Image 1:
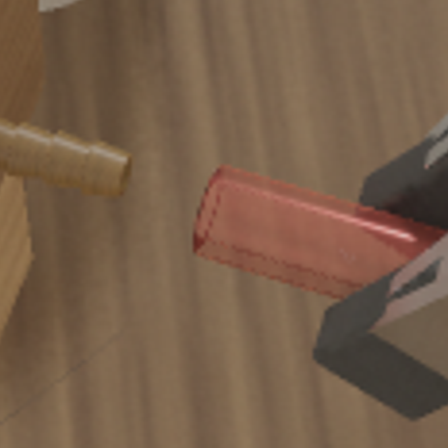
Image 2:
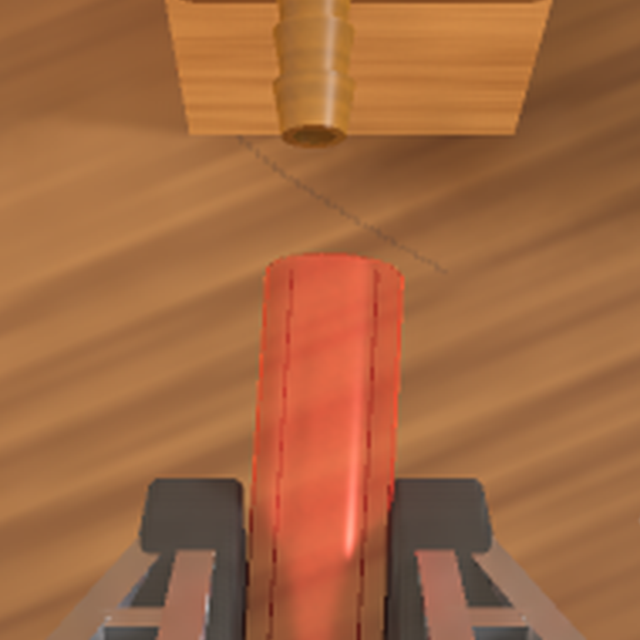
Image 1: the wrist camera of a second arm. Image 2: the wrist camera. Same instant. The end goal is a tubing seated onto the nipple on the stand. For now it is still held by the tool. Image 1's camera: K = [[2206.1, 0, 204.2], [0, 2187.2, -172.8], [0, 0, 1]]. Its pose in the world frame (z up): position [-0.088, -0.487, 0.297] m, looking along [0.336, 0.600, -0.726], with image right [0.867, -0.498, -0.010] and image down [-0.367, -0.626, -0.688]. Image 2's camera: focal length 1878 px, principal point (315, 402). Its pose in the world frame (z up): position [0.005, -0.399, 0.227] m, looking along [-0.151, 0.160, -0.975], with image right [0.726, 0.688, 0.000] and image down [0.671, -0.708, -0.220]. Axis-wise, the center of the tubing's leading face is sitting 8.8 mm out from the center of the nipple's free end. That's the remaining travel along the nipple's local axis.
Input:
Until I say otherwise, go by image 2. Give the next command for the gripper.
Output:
Swing the tubing's rear end 3 deg right, pivoting on its leading end. Move the tubing 1.5 mm left and 5.1 mm to the near side. Then guide it straight on.
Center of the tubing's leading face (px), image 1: (208, 209)
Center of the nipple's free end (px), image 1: (125, 175)
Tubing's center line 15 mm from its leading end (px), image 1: (338, 248)
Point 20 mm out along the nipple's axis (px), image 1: (304, 219)
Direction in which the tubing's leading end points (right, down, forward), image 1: [-0.94, -0.24, 0.24]
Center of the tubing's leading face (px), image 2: (334, 271)
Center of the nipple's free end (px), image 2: (313, 136)
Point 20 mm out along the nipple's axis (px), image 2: (313, 403)
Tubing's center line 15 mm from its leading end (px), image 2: (323, 468)
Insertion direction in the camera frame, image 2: [0.00, -0.98, 0.22]
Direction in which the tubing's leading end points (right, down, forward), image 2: [0.06, -0.97, 0.22]
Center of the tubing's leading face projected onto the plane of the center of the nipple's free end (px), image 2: (334, 160)
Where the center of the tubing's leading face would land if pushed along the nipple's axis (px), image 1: (131, 190)
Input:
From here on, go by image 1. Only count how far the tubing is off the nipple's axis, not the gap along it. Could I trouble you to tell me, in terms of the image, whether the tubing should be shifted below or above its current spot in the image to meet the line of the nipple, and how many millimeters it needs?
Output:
Above, 1.4 mm
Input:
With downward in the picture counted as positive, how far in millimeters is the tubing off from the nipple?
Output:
+1.4 mm
